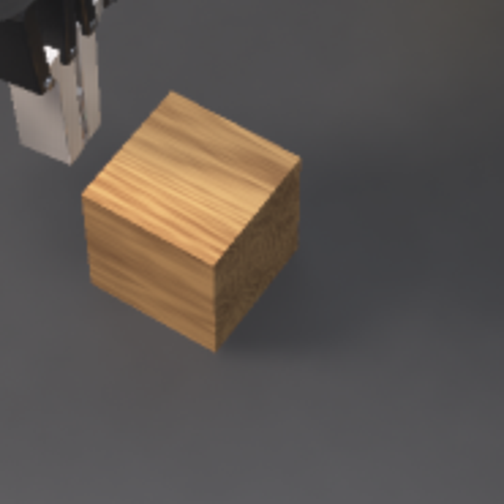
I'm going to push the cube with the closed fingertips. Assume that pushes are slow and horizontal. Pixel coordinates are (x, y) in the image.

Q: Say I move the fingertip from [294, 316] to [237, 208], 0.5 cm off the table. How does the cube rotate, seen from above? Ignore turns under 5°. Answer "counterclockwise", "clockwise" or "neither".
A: counterclockwise
